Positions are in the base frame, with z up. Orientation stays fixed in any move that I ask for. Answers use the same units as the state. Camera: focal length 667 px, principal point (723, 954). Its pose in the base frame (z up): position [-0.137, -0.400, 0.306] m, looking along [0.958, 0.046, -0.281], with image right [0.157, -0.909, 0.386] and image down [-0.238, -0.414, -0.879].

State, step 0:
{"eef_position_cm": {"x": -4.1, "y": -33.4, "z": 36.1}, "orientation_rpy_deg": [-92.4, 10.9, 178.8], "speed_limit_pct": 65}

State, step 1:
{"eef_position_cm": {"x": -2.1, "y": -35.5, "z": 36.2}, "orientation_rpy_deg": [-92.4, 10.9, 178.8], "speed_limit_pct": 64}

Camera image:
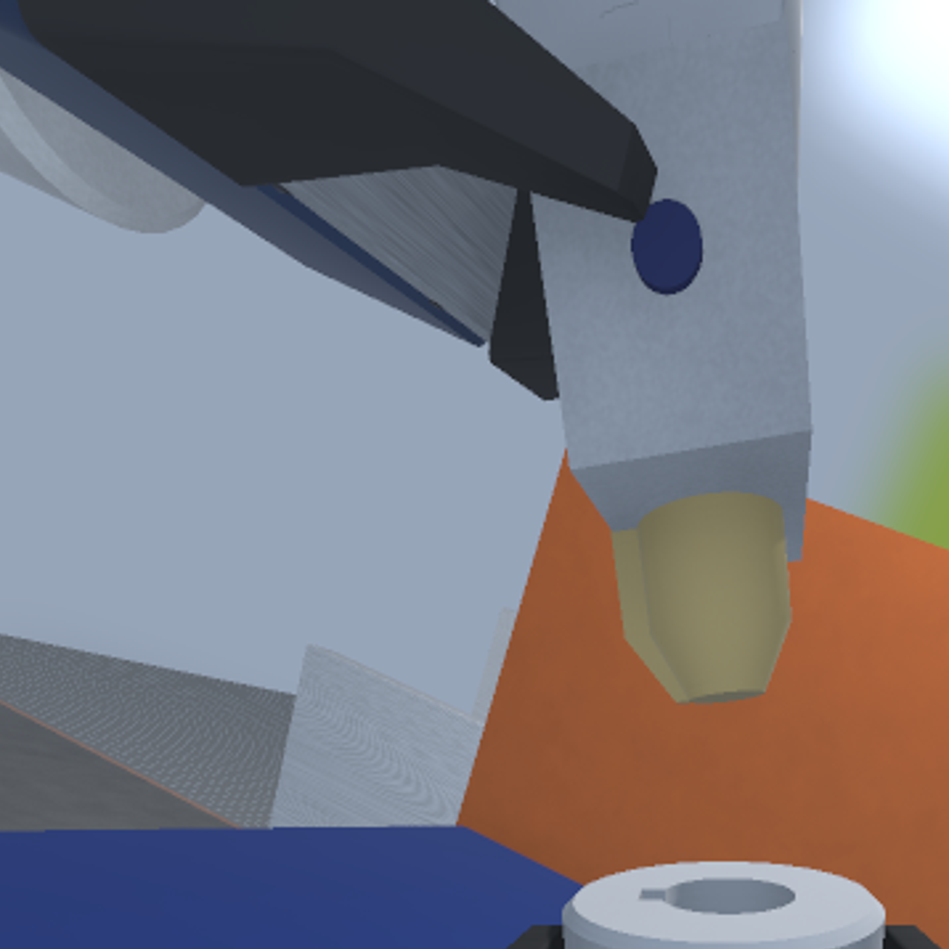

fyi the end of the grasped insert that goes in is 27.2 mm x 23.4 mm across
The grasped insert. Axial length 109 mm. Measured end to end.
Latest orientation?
[-92.4, 10.9, 178.8]

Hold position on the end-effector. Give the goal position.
{"x": -2.1, "y": -35.5, "z": 36.2}

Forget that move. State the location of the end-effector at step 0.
{"x": -4.1, "y": -33.4, "z": 36.1}
